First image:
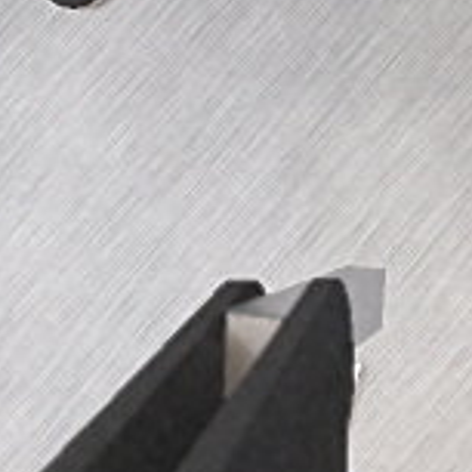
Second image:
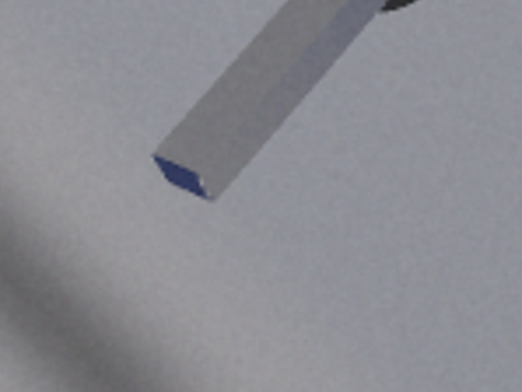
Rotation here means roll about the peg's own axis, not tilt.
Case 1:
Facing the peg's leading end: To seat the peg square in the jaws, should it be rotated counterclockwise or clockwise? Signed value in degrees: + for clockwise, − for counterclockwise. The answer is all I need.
+5
